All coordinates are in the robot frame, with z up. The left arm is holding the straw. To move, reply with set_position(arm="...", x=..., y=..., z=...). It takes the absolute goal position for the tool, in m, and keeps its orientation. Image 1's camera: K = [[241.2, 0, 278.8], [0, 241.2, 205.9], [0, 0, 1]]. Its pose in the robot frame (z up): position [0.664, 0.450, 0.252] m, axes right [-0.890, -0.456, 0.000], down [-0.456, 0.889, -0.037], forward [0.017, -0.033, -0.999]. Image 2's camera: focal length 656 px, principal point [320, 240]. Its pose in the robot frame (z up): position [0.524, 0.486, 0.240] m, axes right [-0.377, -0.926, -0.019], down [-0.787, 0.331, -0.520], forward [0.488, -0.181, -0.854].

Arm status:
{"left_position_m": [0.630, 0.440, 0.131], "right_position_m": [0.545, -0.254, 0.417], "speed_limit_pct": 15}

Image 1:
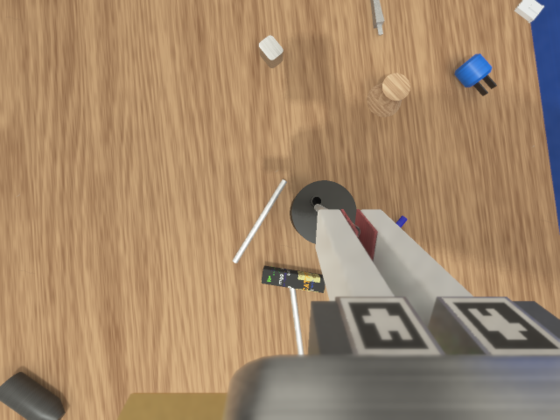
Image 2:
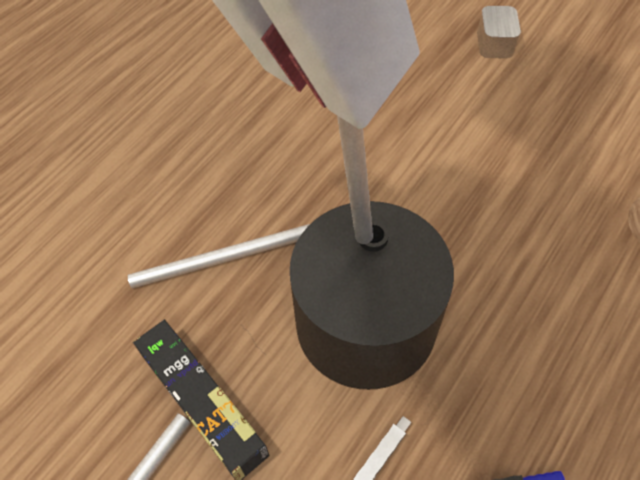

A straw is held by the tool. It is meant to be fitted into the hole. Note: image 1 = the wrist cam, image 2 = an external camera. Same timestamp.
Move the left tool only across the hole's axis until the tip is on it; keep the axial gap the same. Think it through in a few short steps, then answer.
Now at [0.630, 0.440, 0.131]
Move by [0.003, -0.005, 0.000]
x: 0.630 + 0.003 = 0.633
y: 0.440 - 0.005 = 0.435
z: 0.131 + 0.000 = 0.131
=> set_position(arm="left", x=0.633, y=0.435, z=0.131)
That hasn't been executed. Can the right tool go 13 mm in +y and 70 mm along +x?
set_position(arm="right", x=0.615, y=-0.241, z=0.417)
